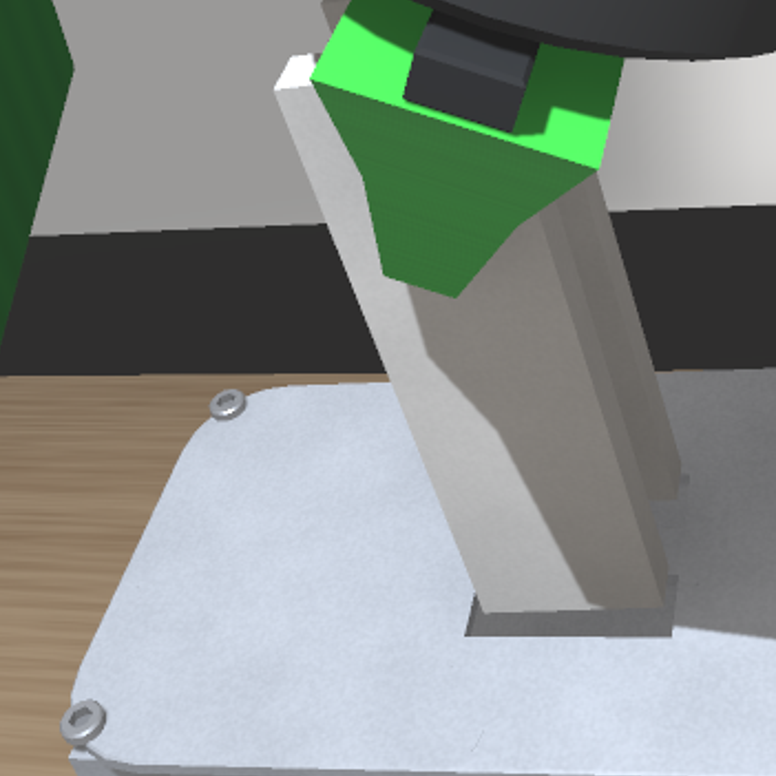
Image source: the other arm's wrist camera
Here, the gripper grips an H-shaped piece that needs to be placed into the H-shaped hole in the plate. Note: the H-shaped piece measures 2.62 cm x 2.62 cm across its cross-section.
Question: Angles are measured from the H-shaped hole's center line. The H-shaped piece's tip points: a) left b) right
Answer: b

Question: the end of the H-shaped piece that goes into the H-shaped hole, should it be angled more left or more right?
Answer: left

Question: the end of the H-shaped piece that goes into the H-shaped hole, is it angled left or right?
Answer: right

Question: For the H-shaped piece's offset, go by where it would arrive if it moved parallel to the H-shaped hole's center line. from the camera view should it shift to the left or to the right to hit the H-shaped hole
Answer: to the left

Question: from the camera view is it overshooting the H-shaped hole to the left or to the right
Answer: to the right

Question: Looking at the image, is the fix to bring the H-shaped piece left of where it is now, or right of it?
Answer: The fix is to bring it left.
